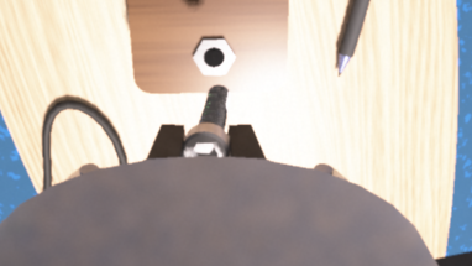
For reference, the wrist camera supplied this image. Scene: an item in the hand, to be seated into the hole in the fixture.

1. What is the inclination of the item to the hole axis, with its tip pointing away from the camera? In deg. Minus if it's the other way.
0

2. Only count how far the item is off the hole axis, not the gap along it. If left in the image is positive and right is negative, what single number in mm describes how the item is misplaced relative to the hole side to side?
-1.1 mm
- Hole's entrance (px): (214, 57)
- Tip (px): (219, 95)
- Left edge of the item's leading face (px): (207, 95)
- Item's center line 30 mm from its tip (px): (208, 140)
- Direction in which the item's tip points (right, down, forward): [0.13, -0.27, 0.95]
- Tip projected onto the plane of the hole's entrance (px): (216, 56)
